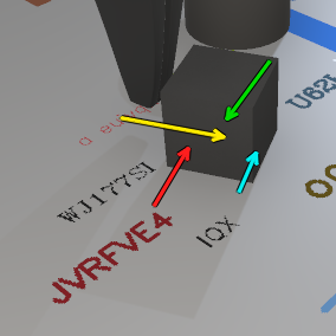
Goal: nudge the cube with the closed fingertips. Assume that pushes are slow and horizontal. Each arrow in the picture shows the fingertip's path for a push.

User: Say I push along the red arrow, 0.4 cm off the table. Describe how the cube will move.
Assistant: It slides, and turns clockwise by about 20° (seen from above).
